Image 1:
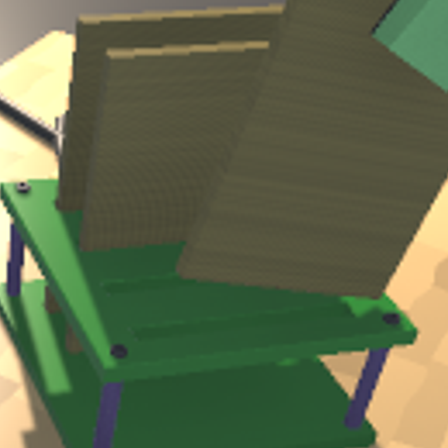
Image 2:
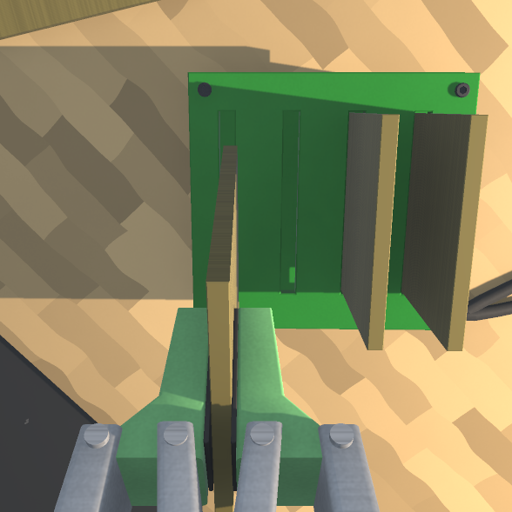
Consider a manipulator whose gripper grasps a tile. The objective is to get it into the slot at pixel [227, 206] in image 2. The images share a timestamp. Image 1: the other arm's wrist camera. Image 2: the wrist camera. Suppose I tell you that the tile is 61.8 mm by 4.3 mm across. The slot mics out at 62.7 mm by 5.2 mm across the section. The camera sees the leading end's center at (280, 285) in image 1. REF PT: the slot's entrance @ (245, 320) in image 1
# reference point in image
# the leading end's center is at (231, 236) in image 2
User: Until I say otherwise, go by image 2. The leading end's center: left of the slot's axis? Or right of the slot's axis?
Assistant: right
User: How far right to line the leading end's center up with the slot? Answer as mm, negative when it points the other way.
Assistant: -1.9
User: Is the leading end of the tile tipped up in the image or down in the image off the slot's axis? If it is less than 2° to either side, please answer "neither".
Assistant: up
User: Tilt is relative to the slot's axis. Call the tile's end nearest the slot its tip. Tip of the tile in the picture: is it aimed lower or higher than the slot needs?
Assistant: higher
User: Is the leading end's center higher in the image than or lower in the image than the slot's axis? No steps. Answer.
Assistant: lower
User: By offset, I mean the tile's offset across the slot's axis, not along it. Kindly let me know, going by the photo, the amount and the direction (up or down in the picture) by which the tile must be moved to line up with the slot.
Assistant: Up, 8.9 mm
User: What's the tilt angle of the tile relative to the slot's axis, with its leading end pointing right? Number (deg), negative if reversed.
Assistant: -1
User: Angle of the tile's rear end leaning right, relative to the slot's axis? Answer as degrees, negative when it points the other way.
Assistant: 1
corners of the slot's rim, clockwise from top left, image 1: (130, 328), (347, 302), (356, 313), (137, 339)
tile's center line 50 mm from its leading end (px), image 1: (373, 95)
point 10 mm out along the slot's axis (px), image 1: (253, 287)
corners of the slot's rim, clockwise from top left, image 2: (218, 111), (234, 111), (235, 293), (220, 293)
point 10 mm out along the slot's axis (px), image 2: (225, 210)
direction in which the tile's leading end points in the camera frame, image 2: [0.00, -0.48, 0.88]
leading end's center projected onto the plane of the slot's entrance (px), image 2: (232, 231)
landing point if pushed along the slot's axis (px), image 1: (272, 313)
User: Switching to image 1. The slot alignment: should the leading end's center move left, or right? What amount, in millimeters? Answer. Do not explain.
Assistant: left, 6.4 mm
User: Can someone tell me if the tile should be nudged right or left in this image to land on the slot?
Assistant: It should be nudged left.
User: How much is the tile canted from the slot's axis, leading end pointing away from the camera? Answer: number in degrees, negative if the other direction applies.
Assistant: -8
